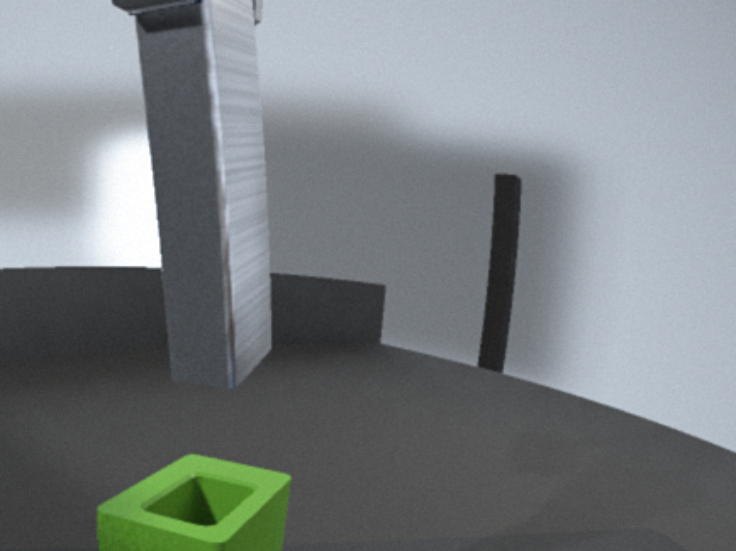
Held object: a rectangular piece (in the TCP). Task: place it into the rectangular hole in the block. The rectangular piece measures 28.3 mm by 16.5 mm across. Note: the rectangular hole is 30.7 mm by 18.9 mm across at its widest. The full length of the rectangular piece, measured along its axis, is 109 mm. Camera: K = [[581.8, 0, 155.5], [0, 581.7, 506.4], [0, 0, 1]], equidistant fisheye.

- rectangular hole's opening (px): [202, 496]
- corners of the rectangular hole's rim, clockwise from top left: [139, 508], [196, 471], [257, 485], [210, 526]
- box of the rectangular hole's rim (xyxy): [139, 471, 257, 526]
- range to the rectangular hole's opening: 15.0 cm
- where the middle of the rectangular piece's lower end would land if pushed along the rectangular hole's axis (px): [216, 489]
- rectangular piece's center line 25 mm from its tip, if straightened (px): [229, 261]
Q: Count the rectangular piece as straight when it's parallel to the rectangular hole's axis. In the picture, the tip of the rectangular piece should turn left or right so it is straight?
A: left
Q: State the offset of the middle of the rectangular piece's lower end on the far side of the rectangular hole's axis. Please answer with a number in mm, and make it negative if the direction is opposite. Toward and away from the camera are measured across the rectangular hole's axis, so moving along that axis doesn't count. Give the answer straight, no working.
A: 5.2
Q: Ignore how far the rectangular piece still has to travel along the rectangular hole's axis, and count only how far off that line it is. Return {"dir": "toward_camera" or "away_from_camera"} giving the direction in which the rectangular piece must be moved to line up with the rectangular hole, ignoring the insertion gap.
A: {"dir": "toward_camera"}
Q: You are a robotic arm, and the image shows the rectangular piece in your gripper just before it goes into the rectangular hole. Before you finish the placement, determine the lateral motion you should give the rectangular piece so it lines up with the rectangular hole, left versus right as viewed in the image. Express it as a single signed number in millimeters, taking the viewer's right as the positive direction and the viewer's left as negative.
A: -3.5 mm
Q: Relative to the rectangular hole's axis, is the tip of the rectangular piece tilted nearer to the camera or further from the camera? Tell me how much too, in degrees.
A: 13° further
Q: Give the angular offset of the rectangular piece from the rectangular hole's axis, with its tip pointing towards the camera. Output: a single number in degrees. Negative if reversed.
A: -13
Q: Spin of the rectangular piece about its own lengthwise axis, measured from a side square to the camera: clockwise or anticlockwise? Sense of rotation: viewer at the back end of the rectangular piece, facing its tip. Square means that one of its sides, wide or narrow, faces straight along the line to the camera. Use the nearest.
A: clockwise
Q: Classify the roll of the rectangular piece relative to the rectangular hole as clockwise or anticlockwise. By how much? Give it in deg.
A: 2° anticlockwise
